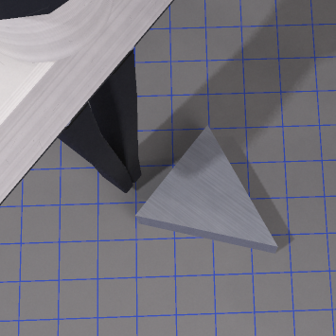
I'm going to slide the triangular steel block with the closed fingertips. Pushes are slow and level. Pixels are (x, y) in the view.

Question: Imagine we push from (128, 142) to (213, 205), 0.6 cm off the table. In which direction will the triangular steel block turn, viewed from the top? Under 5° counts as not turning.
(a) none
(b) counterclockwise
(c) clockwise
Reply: a
